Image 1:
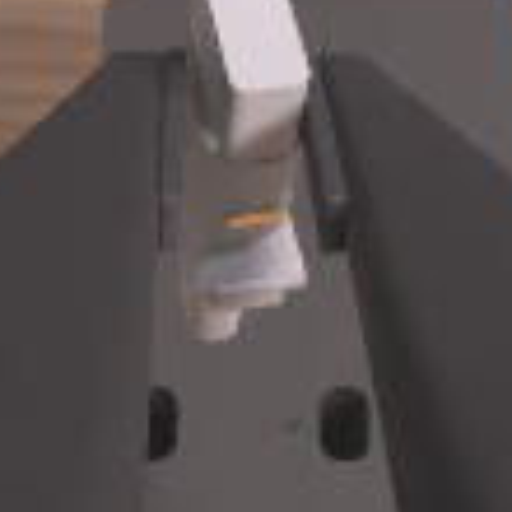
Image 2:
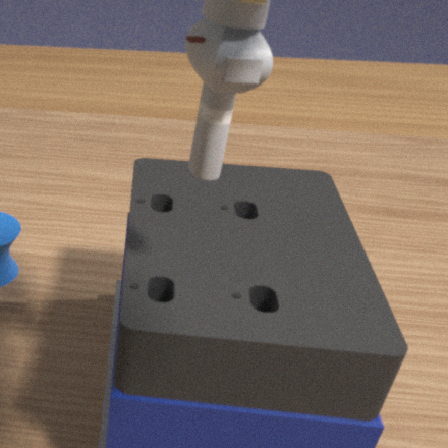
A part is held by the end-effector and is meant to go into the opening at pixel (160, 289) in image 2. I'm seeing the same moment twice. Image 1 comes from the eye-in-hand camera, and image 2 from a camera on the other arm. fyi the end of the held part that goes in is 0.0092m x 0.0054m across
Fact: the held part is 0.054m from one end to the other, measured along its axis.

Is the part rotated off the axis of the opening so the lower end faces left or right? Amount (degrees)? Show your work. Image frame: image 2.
Lower end at (203, 172)
30 mm back along its center line: (231, 21)
If it were straight, that would be at (227, 24)
The difference has a component of 4.0 px right
At about 5.52 px/mm, that's 4.0 / 5.52 = 0.7 mm
Its back end leans asin(0.7 / 30) = 1° that way, so its lower end points left
Final answer: 1° left

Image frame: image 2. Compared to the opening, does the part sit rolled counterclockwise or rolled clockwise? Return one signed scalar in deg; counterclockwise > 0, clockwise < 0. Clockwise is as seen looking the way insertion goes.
+12

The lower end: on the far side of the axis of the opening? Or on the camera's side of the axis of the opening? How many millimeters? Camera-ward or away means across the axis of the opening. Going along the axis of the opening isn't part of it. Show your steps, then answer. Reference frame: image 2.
Image 2: lower end at (203, 172), opening at (160, 289)
Image 1: lower end at (208, 305), opening at (152, 422)
Let g be the gap along the axis, d the offset away from image 2's camera, and s the offset to the right in image 2
s ≈ 5.3 mm
In image 2 it looks 25.6 mm out along the axis: 0.8 g + 0.6 d - 0.01 s = 25.6
In image 1 it looks 13.0 mm out along the axis: 0.28 g + 0.95 d - 0.13 s = 13.0
Solving: g = 27.3 mm, d = 6.4 mm
Final answer: 6.4 mm to the far side

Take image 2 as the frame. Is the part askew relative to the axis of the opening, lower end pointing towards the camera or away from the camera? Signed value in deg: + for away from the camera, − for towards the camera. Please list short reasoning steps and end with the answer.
If it were straight, the part would be seen about 64° from end-on
It's seen about 69° from end-on
Its back end leans 69 - 64 = 5° away from the camera, so its lower end points towards the camera
Final answer: -5

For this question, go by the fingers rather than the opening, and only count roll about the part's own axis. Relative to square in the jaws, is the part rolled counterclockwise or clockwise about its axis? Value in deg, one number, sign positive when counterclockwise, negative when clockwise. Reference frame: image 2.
+12
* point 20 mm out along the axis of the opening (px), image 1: (151, 373)
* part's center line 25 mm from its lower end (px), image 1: (225, 192)
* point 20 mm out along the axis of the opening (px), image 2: (171, 213)
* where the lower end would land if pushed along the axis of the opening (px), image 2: (186, 276)
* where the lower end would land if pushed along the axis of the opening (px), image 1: (202, 381)
